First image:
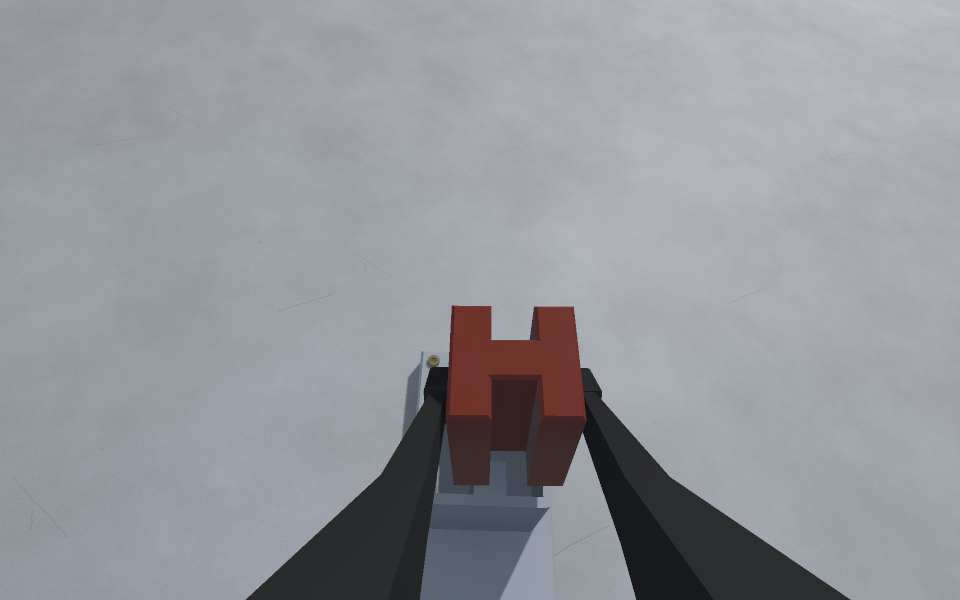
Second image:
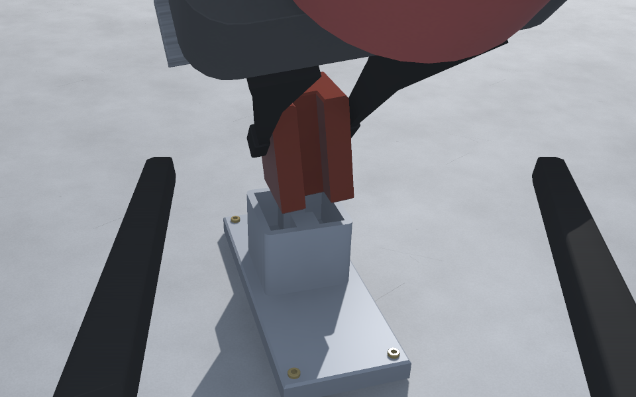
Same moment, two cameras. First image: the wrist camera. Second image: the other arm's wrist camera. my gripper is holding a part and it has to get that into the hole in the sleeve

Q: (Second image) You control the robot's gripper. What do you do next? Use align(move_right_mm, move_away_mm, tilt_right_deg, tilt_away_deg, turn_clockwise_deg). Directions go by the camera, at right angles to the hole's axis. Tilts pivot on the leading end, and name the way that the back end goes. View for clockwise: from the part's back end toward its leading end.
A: align(-4.4, -1.1, 6, 0, 0)
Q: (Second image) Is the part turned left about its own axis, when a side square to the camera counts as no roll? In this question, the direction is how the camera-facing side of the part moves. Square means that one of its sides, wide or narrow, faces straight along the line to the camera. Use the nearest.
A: no
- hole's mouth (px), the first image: (490, 442)
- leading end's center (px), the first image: (507, 434)
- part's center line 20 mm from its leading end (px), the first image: (509, 407)
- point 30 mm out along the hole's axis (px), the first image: (501, 404)
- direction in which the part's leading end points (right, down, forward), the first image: [0.00, 0.60, 0.80]
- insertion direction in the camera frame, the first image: [-0.10, 0.58, 0.81]
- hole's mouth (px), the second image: (298, 206)
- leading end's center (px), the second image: (308, 189)
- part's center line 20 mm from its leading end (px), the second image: (304, 149)
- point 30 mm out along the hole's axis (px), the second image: (298, 146)
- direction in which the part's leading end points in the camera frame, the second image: [0.07, 0.86, 0.51]
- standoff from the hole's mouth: 8 mm
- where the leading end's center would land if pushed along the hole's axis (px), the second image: (307, 205)
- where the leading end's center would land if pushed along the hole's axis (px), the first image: (503, 443)
